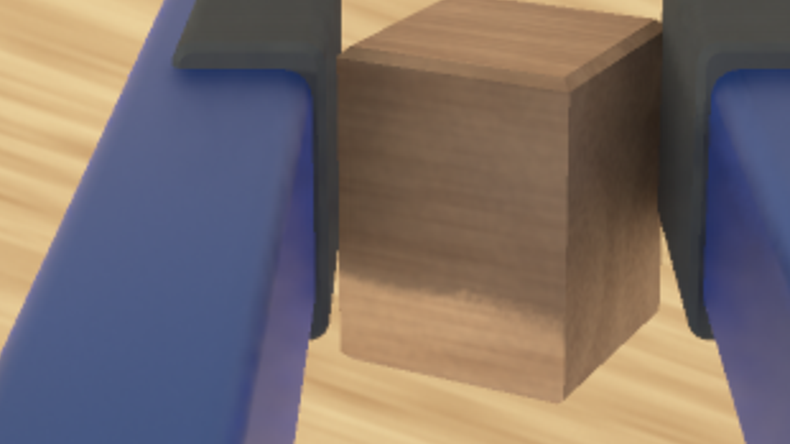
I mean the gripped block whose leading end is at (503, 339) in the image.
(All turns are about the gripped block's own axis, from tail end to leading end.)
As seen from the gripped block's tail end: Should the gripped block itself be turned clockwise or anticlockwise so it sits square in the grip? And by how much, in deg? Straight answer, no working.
Anticlockwise, 27°
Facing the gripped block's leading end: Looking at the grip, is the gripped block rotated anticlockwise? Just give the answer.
Yes
